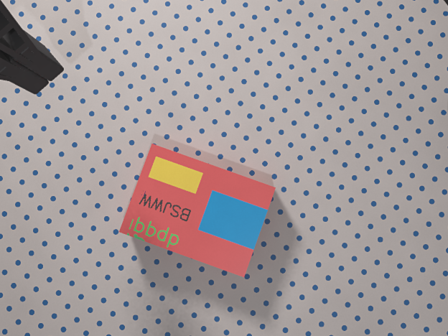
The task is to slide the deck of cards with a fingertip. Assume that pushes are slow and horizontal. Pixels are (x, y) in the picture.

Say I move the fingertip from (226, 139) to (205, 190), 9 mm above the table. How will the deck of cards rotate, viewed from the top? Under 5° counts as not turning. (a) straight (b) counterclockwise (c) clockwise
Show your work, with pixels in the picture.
In the picture, it goes mostly down.
The center of mass is at (199, 209).
The push's line passes through the center of mass.
Pushing down, through the center of mass, slides it with almost no turn.
Answer: a
